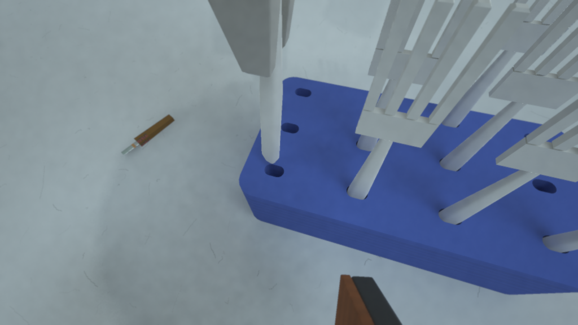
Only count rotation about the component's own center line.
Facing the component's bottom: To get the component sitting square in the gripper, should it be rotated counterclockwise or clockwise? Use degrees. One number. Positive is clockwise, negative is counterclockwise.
+17
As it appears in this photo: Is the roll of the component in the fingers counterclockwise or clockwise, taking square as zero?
clockwise
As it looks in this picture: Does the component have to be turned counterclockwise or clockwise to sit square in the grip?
counterclockwise
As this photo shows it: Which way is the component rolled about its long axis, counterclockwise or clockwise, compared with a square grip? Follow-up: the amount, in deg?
clockwise, 17°
